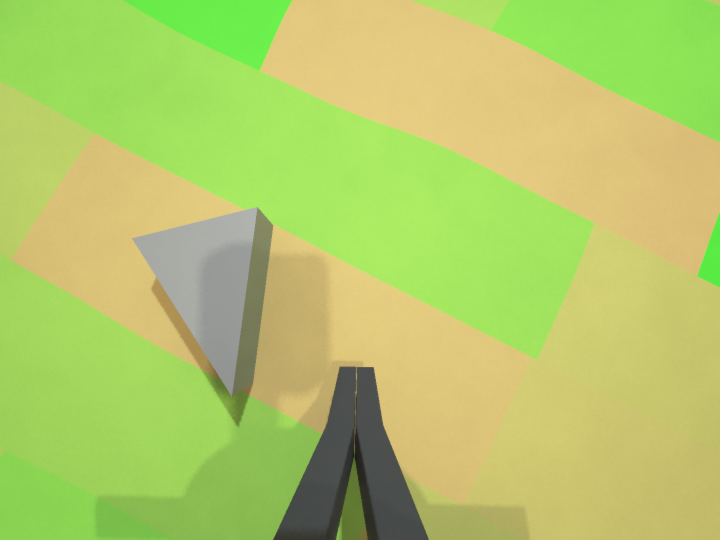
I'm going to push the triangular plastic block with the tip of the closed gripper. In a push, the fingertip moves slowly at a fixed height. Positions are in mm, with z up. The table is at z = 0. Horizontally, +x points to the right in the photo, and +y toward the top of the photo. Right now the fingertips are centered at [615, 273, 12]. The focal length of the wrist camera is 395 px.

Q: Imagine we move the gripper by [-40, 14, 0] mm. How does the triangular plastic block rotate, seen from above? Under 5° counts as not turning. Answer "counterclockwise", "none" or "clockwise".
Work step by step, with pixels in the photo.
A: The push goes from [356, 384] to [225, 335].
In the photo, it goes mostly left.
The center of mass is at [220, 282].
The push's line passes below the center of mass.
Pushing left, below the center of mass, turns it clockwise.
Answer: clockwise

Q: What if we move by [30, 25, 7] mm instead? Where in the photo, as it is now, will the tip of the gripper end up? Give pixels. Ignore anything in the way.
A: [461, 298]
